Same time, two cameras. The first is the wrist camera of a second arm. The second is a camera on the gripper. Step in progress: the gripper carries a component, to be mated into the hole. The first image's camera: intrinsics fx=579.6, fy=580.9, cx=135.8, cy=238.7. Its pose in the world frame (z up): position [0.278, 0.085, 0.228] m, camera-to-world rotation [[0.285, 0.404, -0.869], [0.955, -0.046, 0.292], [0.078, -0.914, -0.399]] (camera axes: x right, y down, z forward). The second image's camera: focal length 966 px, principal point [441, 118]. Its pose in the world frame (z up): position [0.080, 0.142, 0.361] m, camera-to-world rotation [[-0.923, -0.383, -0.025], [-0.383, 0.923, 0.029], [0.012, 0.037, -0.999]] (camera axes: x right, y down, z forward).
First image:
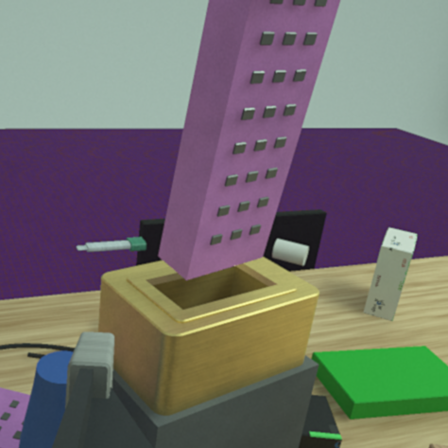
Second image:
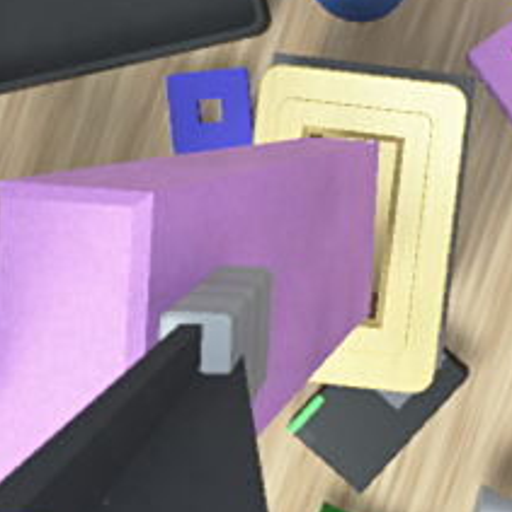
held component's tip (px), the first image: [210, 259]
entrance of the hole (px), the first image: [212, 282]
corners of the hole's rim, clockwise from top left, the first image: [152, 281], [236, 261], [270, 283], [184, 306]
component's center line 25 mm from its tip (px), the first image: [224, 205]
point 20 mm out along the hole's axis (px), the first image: [218, 237]
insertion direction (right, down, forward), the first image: [-0.08, 0.91, 0.40]
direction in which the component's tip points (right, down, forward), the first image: [-0.15, 0.85, 0.50]
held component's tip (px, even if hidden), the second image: [339, 223]
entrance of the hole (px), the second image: [342, 227]
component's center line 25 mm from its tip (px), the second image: [313, 238]
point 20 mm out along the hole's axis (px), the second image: [334, 240]
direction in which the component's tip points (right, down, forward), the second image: [0.12, -0.02, 0.99]
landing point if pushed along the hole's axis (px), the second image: [343, 217]
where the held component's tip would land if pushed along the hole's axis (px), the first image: [207, 283]

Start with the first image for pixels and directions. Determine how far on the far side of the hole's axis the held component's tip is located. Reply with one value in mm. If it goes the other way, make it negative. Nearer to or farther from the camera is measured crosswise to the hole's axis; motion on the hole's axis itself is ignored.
-1.7

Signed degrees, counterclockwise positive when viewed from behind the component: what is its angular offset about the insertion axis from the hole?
+4

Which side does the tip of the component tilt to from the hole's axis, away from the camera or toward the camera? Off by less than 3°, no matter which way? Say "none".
away

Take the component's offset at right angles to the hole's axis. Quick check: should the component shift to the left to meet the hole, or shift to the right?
It should shift to the right.

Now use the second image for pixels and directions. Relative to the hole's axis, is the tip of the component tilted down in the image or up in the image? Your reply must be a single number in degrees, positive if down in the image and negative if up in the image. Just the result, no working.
+1
